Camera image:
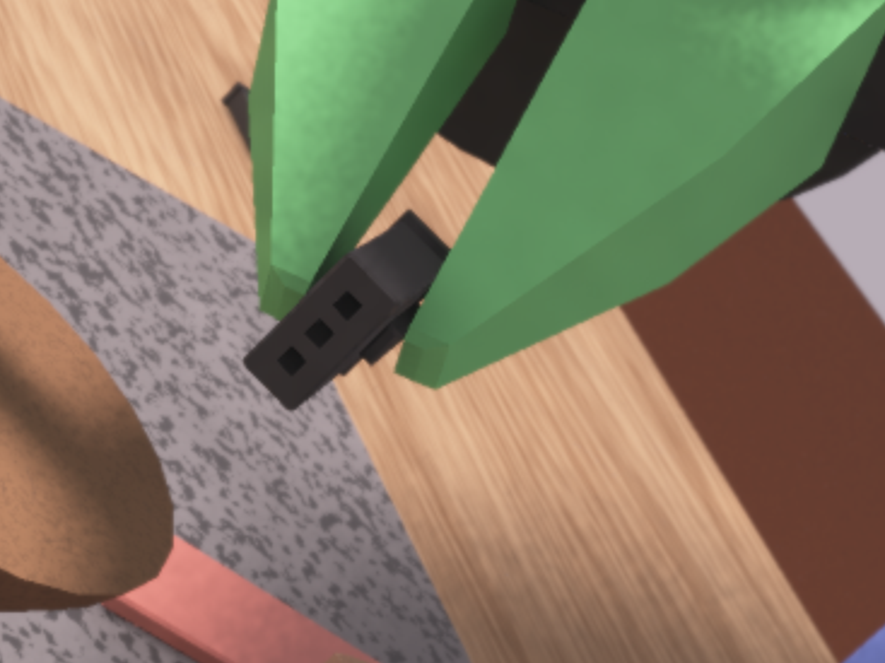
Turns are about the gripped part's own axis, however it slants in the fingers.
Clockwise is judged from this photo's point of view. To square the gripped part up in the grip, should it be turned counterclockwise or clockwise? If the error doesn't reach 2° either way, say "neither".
Counterclockwise

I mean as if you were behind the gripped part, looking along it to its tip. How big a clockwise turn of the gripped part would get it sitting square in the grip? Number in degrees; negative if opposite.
22

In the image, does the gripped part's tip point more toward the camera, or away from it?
Toward

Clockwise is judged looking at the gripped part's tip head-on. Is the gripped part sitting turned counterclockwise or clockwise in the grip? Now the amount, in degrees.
Clockwise, 22°

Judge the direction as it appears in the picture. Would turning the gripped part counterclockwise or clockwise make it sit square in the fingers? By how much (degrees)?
Counterclockwise, 22°
